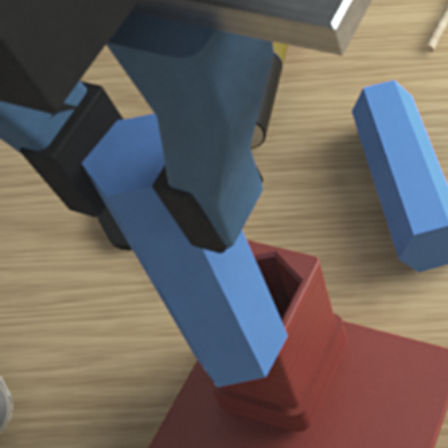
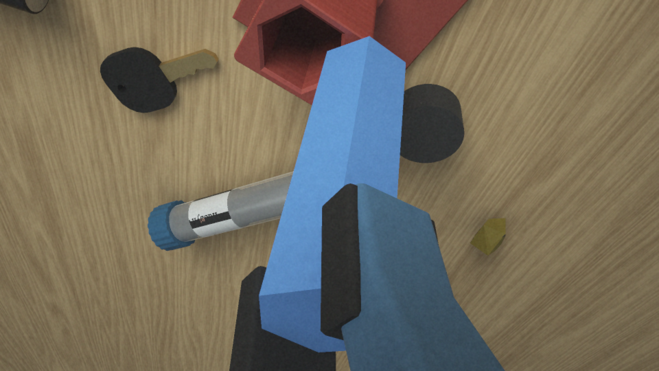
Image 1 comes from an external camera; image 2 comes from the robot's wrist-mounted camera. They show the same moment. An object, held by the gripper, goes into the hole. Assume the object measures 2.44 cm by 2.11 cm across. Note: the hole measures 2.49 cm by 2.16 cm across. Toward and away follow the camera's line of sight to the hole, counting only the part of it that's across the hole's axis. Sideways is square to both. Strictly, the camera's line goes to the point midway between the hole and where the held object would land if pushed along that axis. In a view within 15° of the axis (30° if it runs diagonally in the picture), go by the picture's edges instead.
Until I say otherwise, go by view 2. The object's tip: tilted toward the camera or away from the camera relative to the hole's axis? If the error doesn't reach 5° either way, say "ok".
ok

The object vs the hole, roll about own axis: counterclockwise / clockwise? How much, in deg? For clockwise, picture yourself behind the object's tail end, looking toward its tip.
clockwise, 2°

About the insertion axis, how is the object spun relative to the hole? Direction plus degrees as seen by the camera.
CW 2°

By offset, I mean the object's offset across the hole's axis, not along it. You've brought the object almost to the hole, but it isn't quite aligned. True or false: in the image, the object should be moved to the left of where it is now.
True

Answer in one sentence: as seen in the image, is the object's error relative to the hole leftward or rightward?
Its error is rightward.

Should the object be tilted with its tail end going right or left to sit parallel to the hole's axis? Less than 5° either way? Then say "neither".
neither

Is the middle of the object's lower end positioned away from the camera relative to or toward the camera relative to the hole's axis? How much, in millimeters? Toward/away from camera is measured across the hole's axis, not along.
away, 1 mm

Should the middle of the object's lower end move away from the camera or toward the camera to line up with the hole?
toward

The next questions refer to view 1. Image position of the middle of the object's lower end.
(241, 345)

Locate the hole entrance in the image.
(254, 290)

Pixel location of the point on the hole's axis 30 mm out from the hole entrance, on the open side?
(228, 222)

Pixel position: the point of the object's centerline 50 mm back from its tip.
(179, 224)

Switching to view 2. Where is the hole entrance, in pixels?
(301, 52)

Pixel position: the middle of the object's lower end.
(363, 76)

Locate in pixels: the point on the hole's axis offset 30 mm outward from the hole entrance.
(279, 118)

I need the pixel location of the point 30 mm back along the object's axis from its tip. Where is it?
(350, 150)

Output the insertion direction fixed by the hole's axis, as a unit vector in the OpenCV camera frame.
[0.12, -0.70, 0.70]

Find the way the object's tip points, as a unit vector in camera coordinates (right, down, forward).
[0.15, -0.73, 0.67]

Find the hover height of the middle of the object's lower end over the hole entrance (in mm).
2 mm

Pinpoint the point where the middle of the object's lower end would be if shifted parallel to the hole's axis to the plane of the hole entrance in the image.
(363, 72)

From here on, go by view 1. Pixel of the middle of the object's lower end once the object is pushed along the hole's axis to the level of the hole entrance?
(242, 349)
